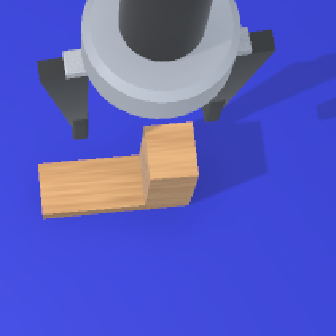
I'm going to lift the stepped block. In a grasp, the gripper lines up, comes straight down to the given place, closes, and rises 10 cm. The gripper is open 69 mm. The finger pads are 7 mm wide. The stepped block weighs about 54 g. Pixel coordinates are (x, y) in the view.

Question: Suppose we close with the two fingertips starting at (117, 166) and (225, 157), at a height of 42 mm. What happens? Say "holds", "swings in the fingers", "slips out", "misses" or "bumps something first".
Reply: holds
